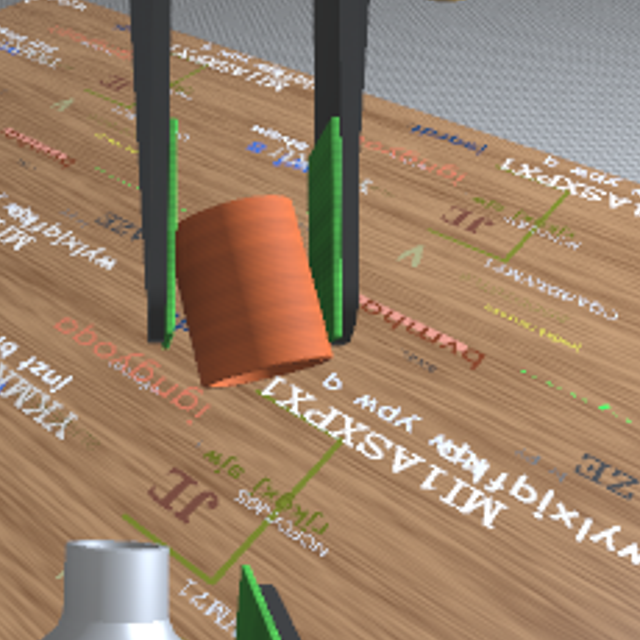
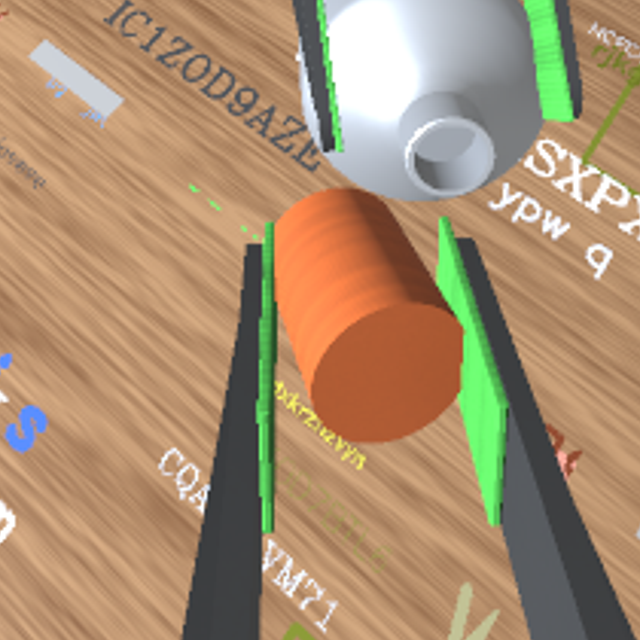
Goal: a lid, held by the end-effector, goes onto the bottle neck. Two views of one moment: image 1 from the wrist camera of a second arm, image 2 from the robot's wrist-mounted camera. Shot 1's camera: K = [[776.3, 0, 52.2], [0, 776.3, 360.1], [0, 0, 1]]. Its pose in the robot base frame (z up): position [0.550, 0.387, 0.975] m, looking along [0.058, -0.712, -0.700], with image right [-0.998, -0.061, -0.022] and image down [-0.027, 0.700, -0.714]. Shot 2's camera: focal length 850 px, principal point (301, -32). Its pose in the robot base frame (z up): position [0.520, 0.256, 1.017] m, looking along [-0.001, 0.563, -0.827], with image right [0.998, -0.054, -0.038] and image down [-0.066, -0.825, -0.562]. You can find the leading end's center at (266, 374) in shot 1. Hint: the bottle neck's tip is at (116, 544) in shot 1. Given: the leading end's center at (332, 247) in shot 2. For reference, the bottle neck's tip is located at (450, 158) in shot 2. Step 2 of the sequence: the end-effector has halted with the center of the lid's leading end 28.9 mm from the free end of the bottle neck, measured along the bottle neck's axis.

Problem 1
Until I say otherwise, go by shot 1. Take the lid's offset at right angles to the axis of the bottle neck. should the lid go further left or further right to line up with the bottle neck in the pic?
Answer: further left
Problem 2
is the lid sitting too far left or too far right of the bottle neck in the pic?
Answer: too far right
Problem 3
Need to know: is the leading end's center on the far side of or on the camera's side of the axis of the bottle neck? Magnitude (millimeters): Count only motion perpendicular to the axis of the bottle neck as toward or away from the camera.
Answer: Camera's side, 0.7 mm
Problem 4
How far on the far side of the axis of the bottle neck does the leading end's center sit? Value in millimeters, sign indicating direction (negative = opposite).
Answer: -0.7
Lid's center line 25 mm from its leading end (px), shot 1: (230, 232)
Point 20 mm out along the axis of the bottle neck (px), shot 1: (119, 424)
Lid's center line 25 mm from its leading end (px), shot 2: (387, 364)
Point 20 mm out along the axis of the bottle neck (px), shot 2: (473, 222)
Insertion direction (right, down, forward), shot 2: [-0.02, -0.32, 0.95]
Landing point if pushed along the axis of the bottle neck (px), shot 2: (323, 150)
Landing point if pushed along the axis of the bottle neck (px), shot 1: (267, 552)
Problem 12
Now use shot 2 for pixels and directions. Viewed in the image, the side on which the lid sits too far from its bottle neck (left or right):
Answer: Left
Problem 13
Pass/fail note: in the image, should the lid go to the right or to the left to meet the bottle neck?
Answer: To the right
